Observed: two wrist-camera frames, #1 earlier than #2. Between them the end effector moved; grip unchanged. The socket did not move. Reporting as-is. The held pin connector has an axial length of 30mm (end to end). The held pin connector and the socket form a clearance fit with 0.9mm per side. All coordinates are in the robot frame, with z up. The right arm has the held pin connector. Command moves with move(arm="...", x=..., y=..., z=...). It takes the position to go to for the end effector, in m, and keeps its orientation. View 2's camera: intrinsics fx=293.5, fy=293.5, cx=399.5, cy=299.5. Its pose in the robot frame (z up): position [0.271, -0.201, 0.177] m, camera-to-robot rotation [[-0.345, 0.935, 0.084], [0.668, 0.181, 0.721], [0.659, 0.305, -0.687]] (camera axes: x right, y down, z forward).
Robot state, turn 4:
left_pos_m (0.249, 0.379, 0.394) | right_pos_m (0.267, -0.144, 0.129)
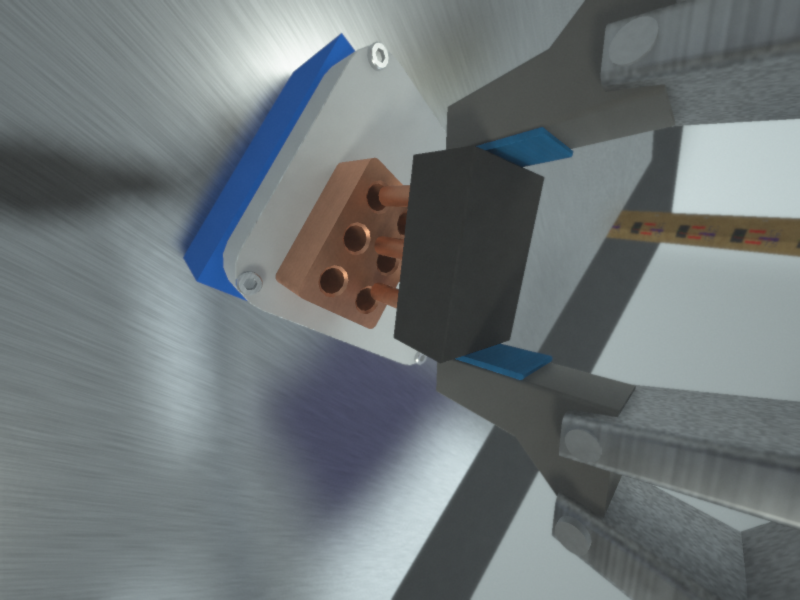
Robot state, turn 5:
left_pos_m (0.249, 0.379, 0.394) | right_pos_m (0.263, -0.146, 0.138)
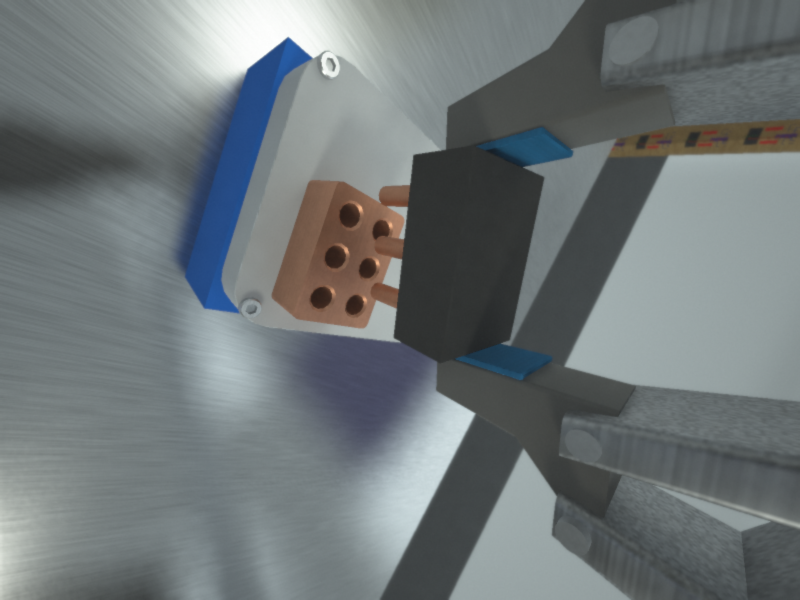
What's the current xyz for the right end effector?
(0.263, -0.146, 0.138)
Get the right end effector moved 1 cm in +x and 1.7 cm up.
move(arm="right", x=0.273, y=-0.146, z=0.155)
